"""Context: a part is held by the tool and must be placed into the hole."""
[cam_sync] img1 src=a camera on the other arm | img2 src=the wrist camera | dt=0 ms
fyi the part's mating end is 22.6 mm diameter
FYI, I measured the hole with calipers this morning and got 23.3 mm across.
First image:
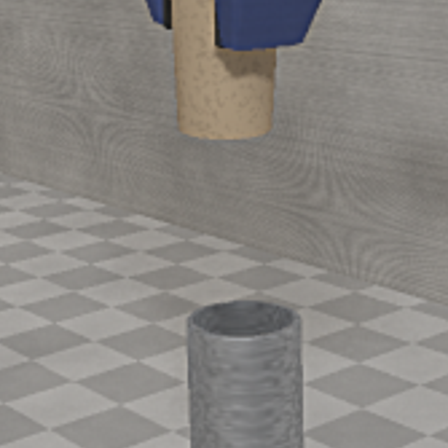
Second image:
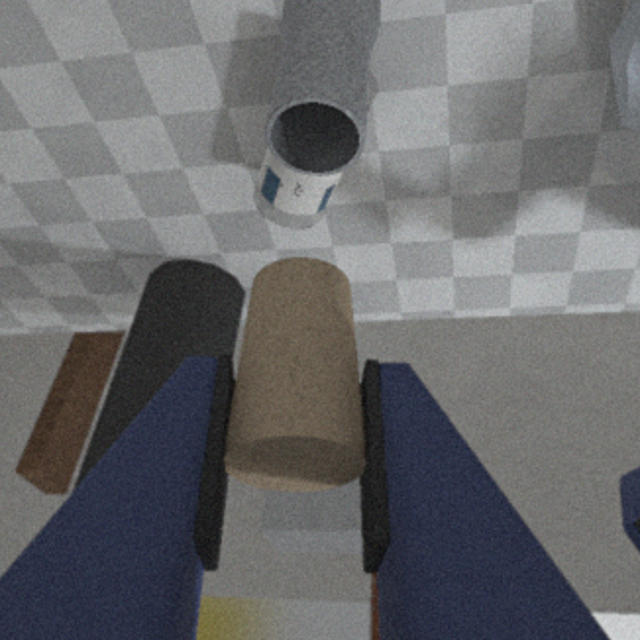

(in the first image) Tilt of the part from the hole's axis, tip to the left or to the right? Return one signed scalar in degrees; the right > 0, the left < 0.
-2
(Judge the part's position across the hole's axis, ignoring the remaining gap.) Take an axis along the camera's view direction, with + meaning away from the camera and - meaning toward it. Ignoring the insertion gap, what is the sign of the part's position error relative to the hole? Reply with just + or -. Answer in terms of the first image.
-
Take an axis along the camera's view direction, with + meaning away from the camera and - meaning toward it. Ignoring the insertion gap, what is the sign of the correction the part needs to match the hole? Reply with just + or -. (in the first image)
+
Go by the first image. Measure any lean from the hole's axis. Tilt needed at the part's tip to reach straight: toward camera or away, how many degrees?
Toward, 4°
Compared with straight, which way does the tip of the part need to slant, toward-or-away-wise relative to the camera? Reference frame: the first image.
Toward the camera
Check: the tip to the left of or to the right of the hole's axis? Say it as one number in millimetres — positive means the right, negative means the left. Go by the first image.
-3
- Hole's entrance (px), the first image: [243, 318]
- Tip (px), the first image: [224, 127]
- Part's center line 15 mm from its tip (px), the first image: [224, 60]
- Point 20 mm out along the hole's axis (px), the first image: [240, 234]
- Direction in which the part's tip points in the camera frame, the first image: [0.01, 0.96, 0.27]
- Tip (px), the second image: [301, 288]
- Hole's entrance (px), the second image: [315, 139]
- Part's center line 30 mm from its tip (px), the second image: [296, 426]
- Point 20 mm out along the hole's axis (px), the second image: [308, 192]
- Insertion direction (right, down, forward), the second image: [0.07, -0.71, 0.70]
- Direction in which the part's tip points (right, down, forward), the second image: [0.00, -0.71, 0.70]
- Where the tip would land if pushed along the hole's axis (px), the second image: [318, 150]
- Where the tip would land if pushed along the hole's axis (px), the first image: [231, 322]
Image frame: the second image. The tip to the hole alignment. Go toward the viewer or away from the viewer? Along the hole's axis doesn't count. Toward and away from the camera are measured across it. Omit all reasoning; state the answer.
Toward
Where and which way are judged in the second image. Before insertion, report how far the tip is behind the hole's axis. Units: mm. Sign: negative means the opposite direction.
4
